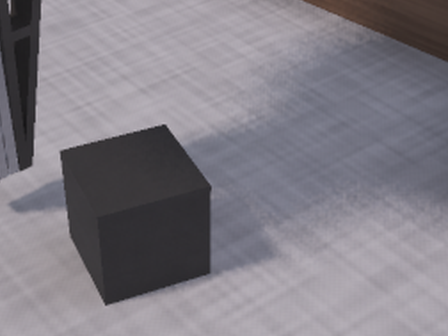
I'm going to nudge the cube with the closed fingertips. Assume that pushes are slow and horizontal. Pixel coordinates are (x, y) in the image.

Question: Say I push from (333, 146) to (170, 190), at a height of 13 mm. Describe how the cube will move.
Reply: It slides along with almost no turn.

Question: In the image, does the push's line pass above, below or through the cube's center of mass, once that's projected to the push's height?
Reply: Through it

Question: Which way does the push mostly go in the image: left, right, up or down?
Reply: left
